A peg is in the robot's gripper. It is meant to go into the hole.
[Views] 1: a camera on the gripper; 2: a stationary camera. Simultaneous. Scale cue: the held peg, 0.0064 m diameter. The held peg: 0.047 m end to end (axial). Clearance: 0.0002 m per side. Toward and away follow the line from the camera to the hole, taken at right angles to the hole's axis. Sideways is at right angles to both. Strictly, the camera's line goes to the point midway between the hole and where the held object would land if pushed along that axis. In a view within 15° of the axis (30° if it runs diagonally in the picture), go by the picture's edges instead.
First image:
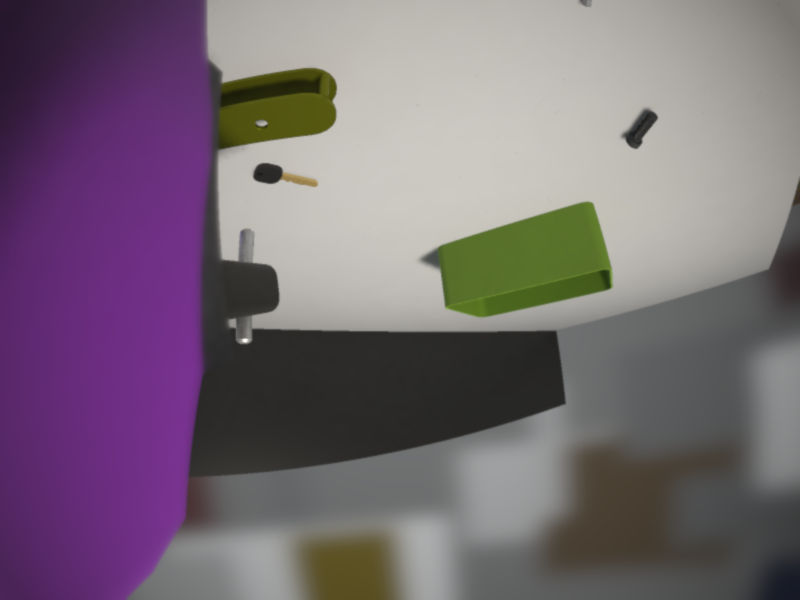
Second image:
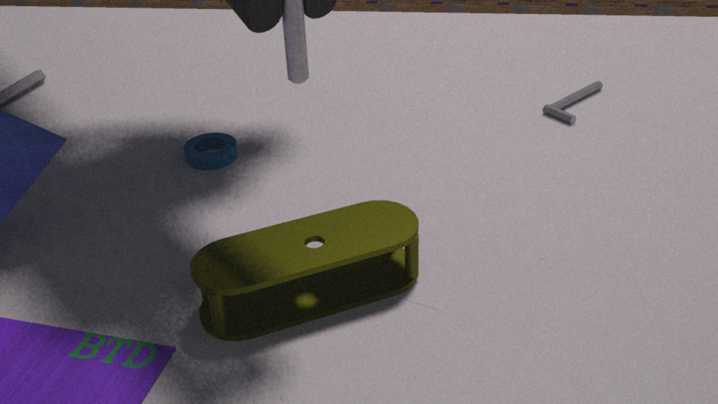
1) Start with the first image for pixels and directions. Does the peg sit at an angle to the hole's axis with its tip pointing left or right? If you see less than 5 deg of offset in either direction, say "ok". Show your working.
Tip at [247, 230]
30 mm back along its center line: [244, 299]
If it were straight, that would be at [244, 299]
The difference has a component of 0.0 px left
At about 2.45 px/mm, that's 0.0 / 2.45 = 0.0 mm
Its rear end leans asin(0.0 / 30) = 0° that way
Answer: ok
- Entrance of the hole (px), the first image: [261, 124]
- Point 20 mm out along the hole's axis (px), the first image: [256, 155]
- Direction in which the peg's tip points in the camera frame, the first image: [-0.09, -0.97, 0.24]
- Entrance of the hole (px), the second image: [314, 241]
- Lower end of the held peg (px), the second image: [298, 80]
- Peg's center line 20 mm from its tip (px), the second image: [293, 16]
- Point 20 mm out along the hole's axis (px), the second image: [310, 193]
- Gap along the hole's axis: 60.5 mm
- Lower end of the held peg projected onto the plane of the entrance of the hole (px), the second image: [312, 241]
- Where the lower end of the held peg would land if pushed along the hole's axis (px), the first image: [260, 124]
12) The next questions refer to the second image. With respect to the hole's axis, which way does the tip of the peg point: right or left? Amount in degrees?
0 deg
